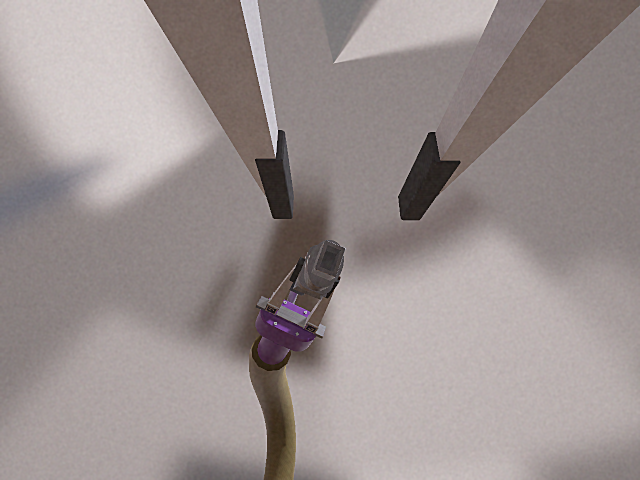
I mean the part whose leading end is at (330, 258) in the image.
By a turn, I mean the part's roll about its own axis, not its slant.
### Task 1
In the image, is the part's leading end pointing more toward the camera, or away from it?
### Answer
Toward
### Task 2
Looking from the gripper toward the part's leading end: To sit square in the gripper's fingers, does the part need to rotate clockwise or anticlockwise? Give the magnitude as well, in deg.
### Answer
Anticlockwise, 4°
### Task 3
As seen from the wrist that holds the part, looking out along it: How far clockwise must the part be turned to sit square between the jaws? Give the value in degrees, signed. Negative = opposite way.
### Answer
-4
